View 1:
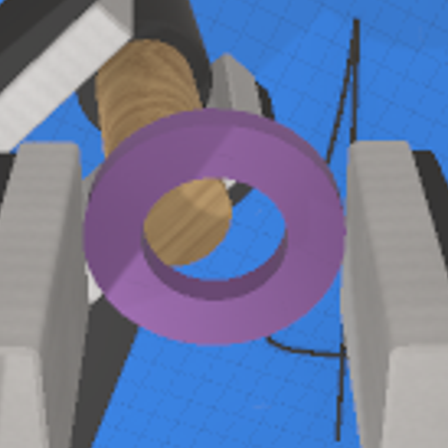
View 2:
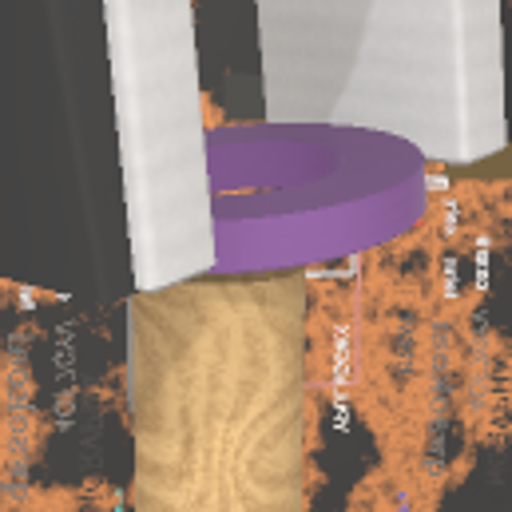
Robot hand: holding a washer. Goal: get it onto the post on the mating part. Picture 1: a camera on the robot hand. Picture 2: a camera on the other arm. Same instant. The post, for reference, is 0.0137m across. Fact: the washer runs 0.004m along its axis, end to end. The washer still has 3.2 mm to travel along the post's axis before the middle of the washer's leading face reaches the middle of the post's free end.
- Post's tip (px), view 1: [172, 217]
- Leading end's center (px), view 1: [214, 221]
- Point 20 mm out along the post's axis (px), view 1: [194, 317]
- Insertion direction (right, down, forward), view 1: [-0.13, -0.32, 0.94]
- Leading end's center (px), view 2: [248, 215]
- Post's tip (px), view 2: [218, 264]
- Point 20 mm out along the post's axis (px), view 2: [218, 9]
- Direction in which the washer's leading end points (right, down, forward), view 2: [0.09, 0.93, 0.36]
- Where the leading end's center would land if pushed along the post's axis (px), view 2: [247, 254]
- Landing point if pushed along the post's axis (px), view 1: [210, 207]
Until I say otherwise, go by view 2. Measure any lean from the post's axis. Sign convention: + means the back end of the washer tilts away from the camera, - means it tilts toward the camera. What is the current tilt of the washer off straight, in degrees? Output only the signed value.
-6
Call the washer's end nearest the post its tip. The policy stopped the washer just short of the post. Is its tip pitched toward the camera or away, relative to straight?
Its tip is pitched away from the camera.
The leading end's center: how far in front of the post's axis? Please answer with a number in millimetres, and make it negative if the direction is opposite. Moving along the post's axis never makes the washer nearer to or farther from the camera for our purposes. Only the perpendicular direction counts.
-4
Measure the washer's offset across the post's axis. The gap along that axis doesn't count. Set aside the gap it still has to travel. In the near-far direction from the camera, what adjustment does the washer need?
Move it nearer the camera.
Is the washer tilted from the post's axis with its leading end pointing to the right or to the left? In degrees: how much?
5° right
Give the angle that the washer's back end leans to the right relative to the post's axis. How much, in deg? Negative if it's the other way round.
-5
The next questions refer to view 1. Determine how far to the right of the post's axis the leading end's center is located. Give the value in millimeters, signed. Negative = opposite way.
+4
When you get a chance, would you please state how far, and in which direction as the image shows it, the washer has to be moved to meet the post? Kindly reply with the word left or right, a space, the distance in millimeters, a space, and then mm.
left 4 mm
